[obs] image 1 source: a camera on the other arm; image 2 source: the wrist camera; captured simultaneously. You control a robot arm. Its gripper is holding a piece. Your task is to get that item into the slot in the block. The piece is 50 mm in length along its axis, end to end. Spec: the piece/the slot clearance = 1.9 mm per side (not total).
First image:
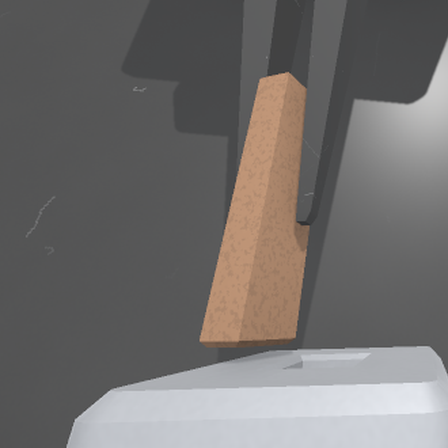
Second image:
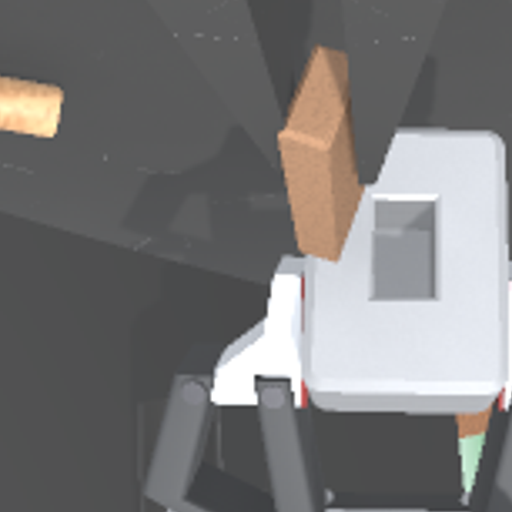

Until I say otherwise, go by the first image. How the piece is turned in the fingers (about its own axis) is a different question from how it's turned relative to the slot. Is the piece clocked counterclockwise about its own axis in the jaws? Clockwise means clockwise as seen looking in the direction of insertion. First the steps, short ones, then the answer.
Across its tip, its midline runs from [236, 345] to [264, 345]
Square in the fingers, that would run from [233, 346] to [266, 345]
So it's rolled about 17° clockwise
Answer: no

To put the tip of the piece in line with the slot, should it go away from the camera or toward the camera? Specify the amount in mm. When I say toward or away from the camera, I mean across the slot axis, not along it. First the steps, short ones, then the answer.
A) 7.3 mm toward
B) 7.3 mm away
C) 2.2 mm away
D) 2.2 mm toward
The first image: tip at [250, 345], slot at [322, 360]
The second image: tip at [332, 222], slot at [404, 246]
Let g be the gap along the axis, d the offset away from the first image's camera, and s the offset to the right in the first image
s ≈ -11.1 mm
In the first image it looks 2.5 mm out along the axis: 1.0 g + 0.08 d + 0.01 s = 2.5
In the second image it looks 3.3 mm out along the axis: 0.29 g + 0.89 d + 0.34 s = 3.3
Solving: g = 2.0 mm, d = 7.3 mm
Answer: A

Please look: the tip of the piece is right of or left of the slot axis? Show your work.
Tip at [250, 345], slot at [322, 360]
Gap along the axis ≈ 1.9 mm
Pushed straight in, it lands at [248, 359]
Its miss has a component of 75.2 px left
Scale that way ≈ 6.75 px/mm
Offset = 75.2 / 6.75 = 11.1 mm
Answer: left

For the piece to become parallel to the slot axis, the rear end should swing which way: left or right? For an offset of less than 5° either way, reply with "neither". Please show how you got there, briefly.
Tip at [250, 345]
30 mm back along its center line: [280, 172]
If it were straight, that would be at [277, 170]
The difference has a component of 3.4 px right
At about 5.31 px/mm, that's 3.4 / 5.31 = 0.6 mm
Its rear end leans asin(0.6 / 30) = 1° that way, so its tip points left
Answer: neither

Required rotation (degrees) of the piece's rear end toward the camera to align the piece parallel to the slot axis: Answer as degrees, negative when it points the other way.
1

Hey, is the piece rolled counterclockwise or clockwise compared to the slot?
clockwise

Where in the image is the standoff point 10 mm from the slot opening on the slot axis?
[328, 288]

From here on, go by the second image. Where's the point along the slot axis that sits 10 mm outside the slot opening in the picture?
[405, 229]

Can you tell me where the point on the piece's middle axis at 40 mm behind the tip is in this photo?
[324, 124]

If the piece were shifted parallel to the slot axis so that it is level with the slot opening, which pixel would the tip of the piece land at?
[332, 225]

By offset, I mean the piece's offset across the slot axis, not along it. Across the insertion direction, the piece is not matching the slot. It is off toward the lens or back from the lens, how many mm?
Back from the lens, 4.4 mm.

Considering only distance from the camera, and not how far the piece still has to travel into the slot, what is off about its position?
It is too far from the camera

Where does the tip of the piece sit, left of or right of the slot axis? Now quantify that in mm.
left, 12.6 mm

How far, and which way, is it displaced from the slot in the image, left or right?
12.6 mm left
